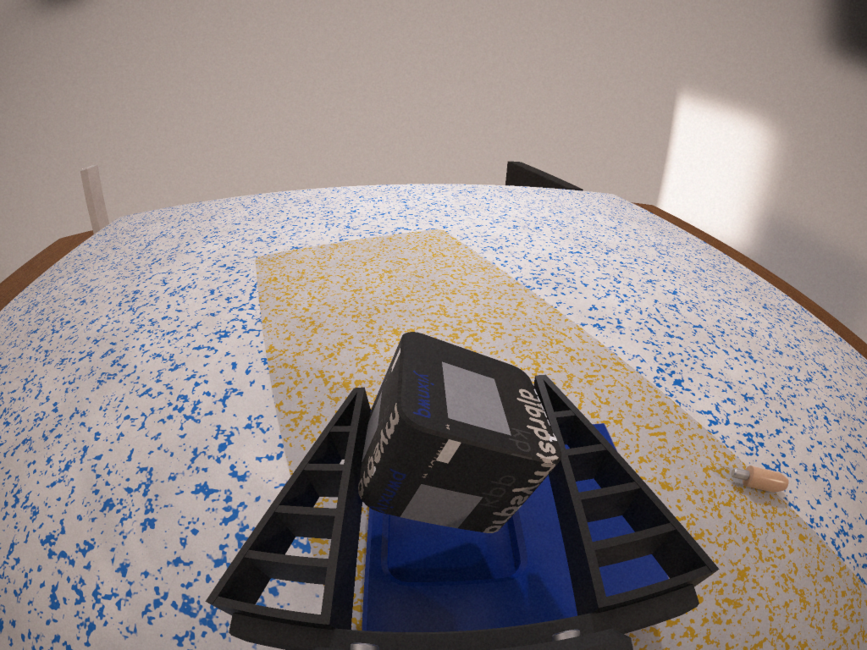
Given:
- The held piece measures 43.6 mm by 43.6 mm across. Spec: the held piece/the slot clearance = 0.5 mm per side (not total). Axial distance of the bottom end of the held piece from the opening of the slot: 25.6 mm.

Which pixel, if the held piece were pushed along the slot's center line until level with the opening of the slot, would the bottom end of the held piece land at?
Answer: (429, 508)

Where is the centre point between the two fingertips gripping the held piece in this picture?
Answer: (450, 397)

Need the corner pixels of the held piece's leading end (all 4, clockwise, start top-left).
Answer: (372, 406), (482, 438), (502, 534), (358, 506)

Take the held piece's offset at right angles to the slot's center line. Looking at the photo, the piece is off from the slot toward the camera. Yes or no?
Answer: No

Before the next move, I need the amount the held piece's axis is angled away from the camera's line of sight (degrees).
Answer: 48

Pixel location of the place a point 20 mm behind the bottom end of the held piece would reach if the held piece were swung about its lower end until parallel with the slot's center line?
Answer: (434, 424)

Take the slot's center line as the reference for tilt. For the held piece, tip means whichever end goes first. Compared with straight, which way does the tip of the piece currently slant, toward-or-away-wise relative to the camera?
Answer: Toward the camera

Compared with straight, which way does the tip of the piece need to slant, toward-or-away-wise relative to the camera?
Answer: Away from the camera

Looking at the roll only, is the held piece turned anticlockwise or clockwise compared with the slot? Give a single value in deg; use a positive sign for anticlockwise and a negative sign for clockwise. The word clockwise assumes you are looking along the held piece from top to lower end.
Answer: -1

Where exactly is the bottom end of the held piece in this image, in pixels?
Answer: (431, 467)

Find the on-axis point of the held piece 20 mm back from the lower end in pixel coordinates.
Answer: (459, 422)

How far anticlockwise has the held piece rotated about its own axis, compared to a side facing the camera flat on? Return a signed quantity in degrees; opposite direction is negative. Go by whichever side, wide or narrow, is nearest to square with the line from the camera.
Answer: 24

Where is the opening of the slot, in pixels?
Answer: (452, 521)

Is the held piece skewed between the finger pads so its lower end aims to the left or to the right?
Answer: Left

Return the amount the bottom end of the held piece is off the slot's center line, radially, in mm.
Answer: 9.8
